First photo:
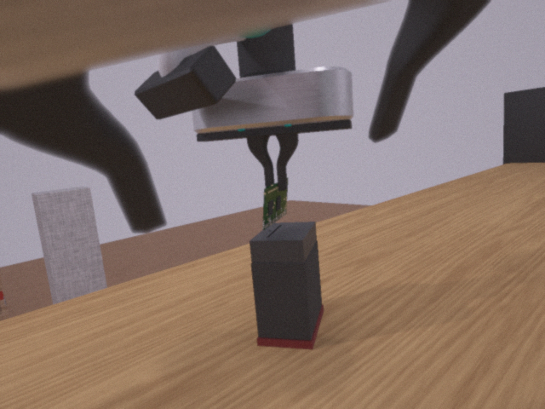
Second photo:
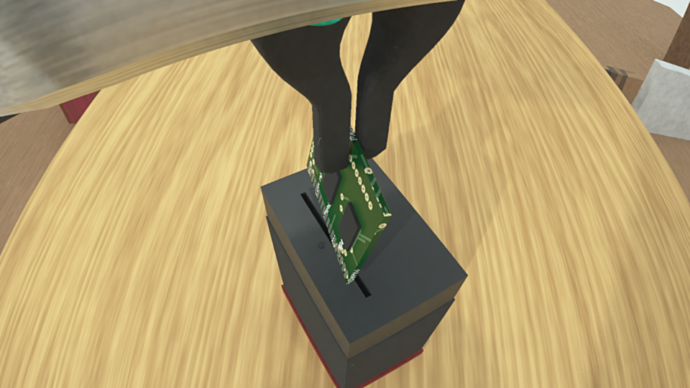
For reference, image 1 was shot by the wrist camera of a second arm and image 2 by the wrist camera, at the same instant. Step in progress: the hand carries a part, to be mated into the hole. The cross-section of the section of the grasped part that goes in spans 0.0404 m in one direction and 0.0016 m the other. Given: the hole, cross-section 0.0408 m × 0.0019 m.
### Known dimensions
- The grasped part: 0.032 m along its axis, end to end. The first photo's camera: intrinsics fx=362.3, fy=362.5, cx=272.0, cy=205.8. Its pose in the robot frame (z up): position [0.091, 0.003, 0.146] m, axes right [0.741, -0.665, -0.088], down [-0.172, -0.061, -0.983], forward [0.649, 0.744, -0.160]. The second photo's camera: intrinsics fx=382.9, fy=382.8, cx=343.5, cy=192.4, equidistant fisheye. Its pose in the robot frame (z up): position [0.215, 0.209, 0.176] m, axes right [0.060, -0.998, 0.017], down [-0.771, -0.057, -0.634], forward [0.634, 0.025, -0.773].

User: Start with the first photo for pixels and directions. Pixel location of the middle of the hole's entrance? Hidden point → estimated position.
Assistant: (274,230)
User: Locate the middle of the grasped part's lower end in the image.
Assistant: (275,221)
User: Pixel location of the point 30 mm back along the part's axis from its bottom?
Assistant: (276,185)
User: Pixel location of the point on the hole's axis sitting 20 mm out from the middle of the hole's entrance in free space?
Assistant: (272,205)
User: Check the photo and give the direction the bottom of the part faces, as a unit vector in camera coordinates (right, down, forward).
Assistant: [-0.04, 0.95, 0.32]
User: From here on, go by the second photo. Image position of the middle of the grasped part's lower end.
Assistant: (327,219)
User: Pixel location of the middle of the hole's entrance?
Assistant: (332,240)
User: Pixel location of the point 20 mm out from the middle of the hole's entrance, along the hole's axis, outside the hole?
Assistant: (332,197)
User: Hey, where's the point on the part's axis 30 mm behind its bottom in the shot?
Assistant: (352,146)
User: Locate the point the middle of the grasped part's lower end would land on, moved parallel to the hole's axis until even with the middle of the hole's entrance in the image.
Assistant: (327,232)
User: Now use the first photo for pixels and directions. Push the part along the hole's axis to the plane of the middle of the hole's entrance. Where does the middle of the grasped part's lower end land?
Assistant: (275,229)
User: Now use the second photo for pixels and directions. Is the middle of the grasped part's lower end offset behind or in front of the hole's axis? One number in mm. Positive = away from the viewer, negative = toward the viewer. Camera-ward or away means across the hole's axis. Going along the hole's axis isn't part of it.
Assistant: 3
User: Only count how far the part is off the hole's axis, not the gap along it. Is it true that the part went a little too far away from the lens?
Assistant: Yes
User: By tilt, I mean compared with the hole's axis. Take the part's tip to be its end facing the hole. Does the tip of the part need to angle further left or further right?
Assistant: Further right
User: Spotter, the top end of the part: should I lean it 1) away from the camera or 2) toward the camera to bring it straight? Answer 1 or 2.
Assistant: 1
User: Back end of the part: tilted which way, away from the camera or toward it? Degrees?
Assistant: Toward the camera, 2°
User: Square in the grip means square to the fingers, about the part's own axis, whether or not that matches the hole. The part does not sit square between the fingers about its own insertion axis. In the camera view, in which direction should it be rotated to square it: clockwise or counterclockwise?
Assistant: Counterclockwise
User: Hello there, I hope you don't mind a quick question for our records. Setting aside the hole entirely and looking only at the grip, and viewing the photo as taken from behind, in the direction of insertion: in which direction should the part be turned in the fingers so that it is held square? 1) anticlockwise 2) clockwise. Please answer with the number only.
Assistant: 1
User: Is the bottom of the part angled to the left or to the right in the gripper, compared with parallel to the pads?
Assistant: left
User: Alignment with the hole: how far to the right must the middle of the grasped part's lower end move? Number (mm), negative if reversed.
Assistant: 2
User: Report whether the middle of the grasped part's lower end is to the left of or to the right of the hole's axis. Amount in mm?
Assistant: left, 2 mm
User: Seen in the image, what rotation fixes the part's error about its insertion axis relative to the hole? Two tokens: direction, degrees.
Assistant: anticlockwise 11
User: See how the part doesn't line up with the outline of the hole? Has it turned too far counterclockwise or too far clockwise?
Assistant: clockwise
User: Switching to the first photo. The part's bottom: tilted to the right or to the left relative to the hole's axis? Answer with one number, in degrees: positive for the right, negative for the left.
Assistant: -7
